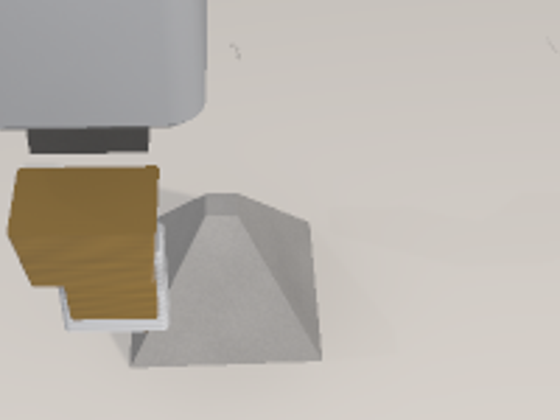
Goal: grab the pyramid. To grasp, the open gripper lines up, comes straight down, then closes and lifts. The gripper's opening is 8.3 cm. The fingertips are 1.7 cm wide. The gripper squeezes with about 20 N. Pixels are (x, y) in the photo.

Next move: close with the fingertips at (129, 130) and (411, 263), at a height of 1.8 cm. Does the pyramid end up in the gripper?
No
